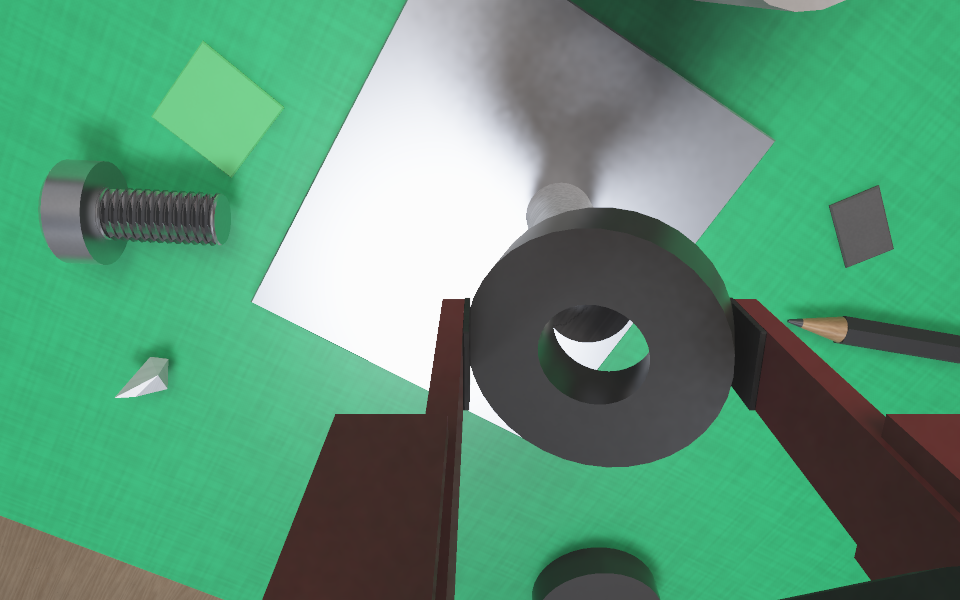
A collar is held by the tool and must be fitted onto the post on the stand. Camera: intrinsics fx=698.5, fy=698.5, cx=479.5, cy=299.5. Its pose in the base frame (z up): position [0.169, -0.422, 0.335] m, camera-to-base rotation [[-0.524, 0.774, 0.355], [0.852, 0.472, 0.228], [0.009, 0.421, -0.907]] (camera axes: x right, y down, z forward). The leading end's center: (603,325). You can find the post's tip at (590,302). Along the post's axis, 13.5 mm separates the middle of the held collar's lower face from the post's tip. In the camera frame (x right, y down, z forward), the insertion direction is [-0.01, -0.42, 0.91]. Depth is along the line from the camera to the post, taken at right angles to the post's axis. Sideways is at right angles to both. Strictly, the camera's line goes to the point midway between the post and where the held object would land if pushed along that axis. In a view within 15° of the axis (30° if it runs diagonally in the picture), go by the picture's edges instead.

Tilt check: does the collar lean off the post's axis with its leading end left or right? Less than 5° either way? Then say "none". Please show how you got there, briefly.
Leading end at (603,325)
10 mm back along its center line: (595,347)
If it were straight, that would be at (612,348)
The difference has a component of 14.9 px left
At about 5.08 px/mm, that's 14.9 / 5.08 = 2.9 mm
Its rear end leans asin(2.9 / 10) = 17° that way, so its leading end points right
So: right
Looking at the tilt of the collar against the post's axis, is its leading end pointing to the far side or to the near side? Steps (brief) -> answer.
Leading end at (603,325)
10 mm back along its center line: (595,347)
If it were straight, that would be at (612,348)
The difference has a component of 5.3 px to the near side
At about 4.36 px/mm, that's 5.3 / 4.36 = 1.2 mm
Its rear end leans asin(1.2 / 10) = 7° that way, so its leading end points to the far side
So: far side
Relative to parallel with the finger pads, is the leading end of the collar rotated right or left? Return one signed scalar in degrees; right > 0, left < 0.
+18
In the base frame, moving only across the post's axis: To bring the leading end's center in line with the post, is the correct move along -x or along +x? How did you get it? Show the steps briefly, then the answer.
Move right ≈ -0.9 mm, along [-0.80, 0.60, 0.00]
Move to the far side ≈ 0.6 mm, along [0.60, 0.80, 0.00]
x: -0.9 × -0.8 + 0.6 × 0.6 = 1.1 mm
So: +x
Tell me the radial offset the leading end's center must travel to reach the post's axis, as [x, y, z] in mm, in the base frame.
[1.1, -0.1, 0.0]
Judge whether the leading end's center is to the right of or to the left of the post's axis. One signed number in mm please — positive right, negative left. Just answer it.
+0.9
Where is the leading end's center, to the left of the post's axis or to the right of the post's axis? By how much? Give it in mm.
0.9 mm right
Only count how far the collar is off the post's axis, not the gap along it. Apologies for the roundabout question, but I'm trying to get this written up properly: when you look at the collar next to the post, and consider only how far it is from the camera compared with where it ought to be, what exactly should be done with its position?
Move it farther from the camera
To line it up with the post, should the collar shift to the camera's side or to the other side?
the other side
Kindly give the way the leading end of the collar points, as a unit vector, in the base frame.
[-0.16, 0.27, -0.95]
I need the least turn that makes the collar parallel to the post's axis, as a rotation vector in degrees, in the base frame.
[-16, -9, 0]
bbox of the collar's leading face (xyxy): [487, 207, 734, 429]
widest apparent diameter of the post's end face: 91 px
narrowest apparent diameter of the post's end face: 80 px
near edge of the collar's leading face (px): (566,211)
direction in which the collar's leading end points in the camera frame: [0.31, -0.40, 0.86]
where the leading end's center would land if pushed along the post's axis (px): (593,299)
